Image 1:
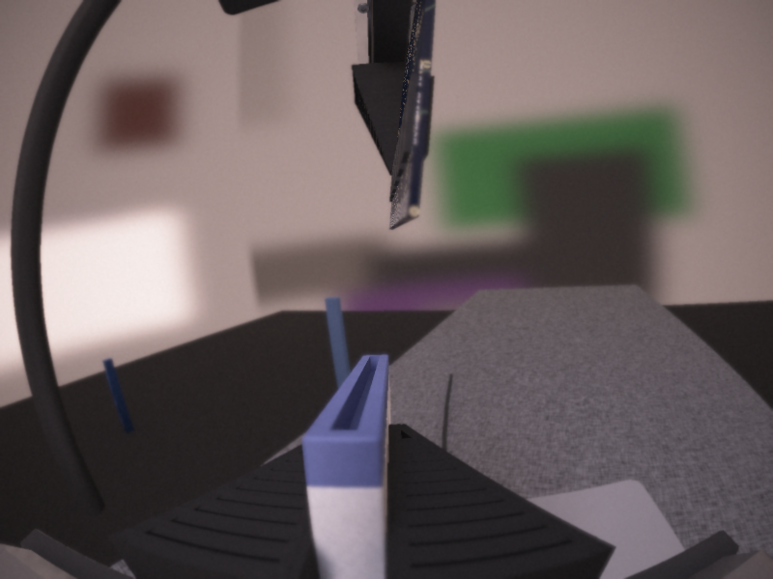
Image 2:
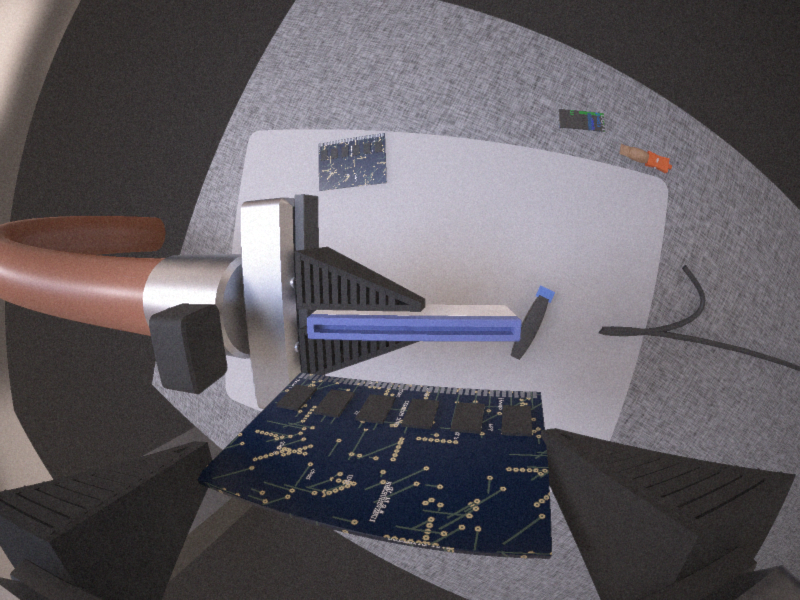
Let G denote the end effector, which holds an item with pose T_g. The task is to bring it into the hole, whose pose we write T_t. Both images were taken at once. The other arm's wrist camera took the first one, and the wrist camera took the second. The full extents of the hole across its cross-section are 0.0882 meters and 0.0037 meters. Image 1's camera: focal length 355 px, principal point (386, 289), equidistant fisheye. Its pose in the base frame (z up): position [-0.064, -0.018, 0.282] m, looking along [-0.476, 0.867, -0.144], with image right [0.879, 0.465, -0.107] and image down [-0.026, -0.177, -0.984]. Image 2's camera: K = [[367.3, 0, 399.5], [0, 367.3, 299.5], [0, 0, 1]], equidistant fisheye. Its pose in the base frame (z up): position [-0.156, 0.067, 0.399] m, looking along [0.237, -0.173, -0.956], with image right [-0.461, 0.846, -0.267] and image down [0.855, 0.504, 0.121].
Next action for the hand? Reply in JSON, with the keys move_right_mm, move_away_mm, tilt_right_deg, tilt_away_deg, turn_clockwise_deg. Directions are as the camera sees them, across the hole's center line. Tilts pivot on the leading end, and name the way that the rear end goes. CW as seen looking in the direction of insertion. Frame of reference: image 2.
{"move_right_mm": -0.2, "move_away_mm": -9.0, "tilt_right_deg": 12, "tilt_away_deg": -8, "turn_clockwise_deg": 2}

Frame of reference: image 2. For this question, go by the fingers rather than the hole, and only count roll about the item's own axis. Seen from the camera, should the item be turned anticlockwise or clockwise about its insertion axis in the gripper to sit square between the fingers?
Clockwise

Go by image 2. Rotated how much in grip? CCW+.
+2°
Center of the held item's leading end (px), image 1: (396, 226)
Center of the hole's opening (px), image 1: (366, 375)
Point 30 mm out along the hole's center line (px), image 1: (362, 256)
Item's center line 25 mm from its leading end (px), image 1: (405, 132)
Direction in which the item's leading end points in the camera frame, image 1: [-0.09, 0.98, 0.15]
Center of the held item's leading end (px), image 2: (411, 386)
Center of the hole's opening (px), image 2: (413, 330)
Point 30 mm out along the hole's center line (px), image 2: (412, 354)
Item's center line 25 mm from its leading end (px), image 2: (390, 431)
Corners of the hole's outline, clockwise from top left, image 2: (313, 324), (514, 326), (513, 334), (314, 332)
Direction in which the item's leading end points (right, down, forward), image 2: [0.27, -0.32, 0.91]
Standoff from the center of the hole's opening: 37 mm
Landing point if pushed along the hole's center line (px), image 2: (413, 350)
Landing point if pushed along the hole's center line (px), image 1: (402, 374)
